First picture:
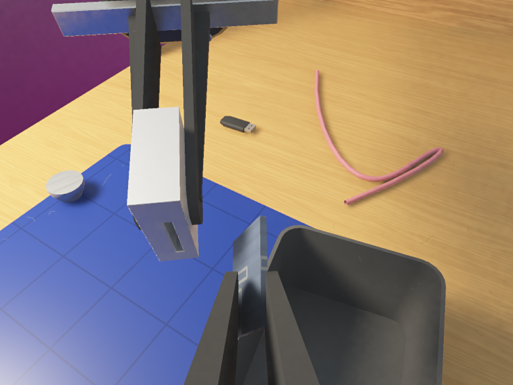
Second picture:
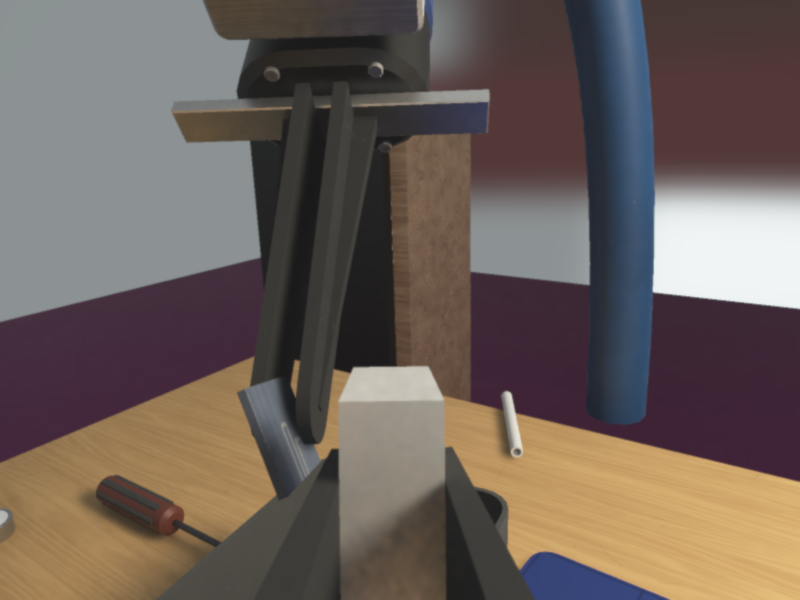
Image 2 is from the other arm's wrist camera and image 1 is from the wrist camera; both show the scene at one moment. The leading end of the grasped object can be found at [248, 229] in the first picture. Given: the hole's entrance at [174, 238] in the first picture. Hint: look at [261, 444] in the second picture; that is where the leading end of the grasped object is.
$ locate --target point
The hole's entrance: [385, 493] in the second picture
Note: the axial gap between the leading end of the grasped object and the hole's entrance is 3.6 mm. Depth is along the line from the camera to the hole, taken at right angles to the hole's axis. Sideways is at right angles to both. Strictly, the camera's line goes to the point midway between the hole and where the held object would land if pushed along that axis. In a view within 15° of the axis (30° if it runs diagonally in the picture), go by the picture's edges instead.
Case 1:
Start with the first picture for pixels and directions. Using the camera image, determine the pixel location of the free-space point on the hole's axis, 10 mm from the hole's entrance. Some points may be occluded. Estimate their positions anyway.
[174, 266]
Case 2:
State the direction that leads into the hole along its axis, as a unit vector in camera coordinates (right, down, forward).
[-0.11, -0.86, 0.50]
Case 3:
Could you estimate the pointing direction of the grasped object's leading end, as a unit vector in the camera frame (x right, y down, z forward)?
[-0.01, -0.89, 0.46]
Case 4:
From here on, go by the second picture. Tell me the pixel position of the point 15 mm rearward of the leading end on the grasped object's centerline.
[282, 431]
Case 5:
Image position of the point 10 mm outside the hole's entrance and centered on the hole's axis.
[385, 477]
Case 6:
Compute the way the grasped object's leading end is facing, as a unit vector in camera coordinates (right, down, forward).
[-0.08, -0.03, -1.00]
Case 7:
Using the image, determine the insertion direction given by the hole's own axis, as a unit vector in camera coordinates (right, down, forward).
[0.02, 0.02, -1.00]
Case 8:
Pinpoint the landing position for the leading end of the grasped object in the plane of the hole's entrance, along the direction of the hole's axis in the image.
[258, 449]
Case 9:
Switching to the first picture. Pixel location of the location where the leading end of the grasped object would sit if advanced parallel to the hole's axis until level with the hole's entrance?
[247, 219]
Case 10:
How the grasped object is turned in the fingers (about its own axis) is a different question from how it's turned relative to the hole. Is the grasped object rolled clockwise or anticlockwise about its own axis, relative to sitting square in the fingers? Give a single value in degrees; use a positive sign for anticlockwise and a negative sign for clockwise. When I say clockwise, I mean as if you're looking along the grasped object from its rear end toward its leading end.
-22
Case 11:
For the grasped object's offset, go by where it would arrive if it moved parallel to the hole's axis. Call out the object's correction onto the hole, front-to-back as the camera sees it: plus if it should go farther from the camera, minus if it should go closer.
+11.2 mm
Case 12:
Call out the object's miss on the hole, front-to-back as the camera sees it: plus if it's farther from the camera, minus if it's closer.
-11.2 mm
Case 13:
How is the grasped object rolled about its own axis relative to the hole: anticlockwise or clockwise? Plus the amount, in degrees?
22° clockwise
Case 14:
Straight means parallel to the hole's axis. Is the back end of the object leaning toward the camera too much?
No
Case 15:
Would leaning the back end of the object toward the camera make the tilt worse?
No
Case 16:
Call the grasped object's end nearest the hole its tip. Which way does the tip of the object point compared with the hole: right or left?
Right
